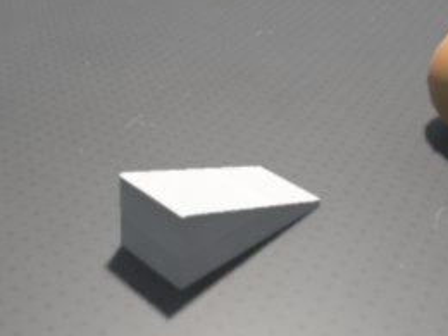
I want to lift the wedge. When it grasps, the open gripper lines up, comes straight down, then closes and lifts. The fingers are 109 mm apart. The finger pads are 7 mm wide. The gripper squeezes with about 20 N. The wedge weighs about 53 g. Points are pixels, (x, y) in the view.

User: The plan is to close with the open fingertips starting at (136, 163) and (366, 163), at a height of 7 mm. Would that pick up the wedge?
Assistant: No
